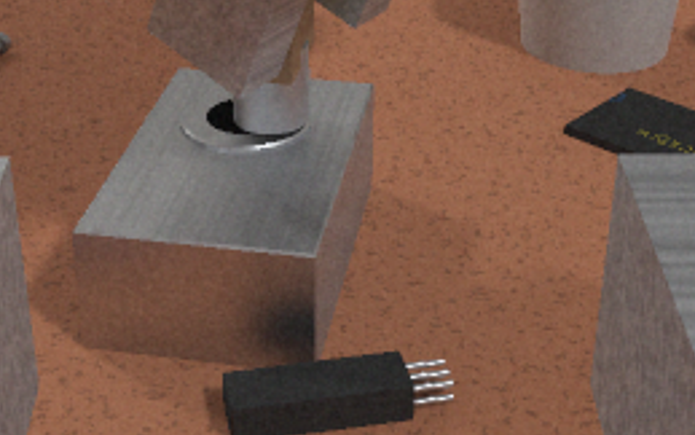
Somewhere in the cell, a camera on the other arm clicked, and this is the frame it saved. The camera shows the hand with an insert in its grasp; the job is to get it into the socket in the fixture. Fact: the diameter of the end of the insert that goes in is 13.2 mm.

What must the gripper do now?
Tilt the insert's rear end 3 degrees towards the camera, pivoting on its lower end. Shift the insert 4.4 mm left and 2.5 mm away from the camera. Then slide it straight in.
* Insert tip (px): [272, 119]
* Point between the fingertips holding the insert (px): [273, 19]
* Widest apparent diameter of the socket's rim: 80 px
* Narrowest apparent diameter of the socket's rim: 37 px
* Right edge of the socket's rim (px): [286, 114]
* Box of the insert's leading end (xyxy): [235, 104, 308, 134]
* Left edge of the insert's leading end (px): [235, 120]

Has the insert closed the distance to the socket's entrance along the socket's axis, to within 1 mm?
Yes
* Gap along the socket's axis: 0.5 mm
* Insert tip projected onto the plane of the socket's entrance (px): [272, 121]
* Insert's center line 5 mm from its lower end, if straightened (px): [271, 92]
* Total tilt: 4 degrees
